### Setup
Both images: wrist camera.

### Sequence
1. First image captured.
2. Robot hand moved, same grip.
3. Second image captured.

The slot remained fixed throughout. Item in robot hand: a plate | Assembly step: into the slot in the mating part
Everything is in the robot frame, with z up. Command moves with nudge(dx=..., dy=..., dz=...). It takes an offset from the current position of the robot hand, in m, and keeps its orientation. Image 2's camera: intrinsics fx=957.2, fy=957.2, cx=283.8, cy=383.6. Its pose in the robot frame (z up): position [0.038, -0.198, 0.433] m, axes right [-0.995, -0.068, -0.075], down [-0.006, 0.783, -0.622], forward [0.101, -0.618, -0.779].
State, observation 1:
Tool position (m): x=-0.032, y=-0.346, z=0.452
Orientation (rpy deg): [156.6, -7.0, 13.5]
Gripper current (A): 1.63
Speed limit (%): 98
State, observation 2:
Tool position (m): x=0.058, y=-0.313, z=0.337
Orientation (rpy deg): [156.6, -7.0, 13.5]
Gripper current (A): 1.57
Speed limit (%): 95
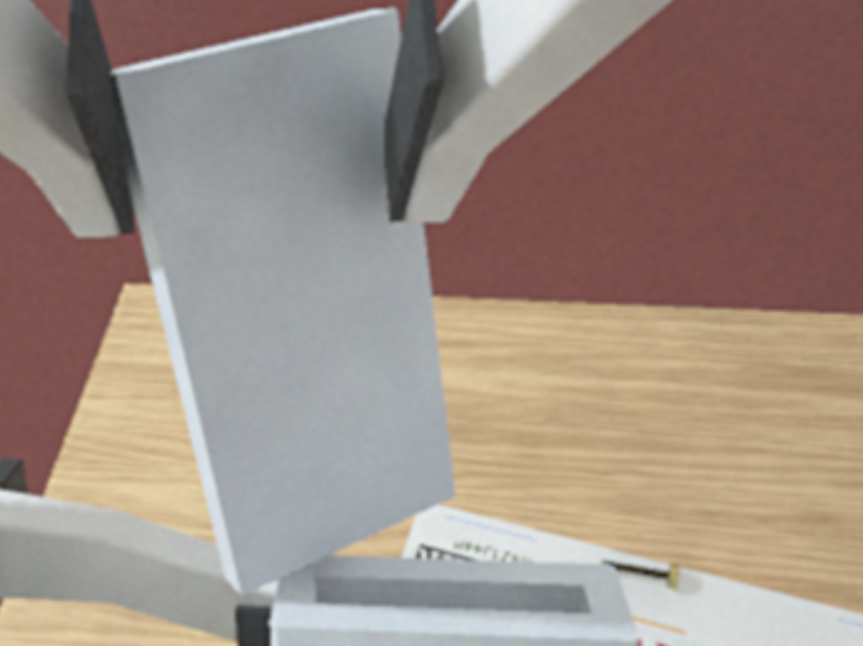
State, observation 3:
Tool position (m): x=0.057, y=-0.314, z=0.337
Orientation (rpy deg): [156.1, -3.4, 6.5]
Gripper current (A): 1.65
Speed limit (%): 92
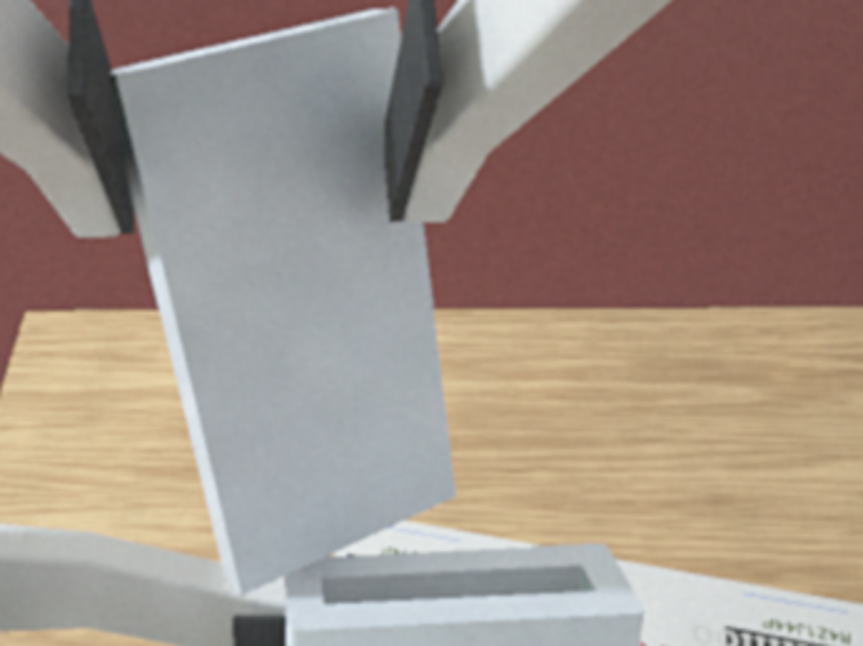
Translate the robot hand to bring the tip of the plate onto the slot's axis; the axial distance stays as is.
nudge(dx=-0.019, dy=0.008, dz=0.004)
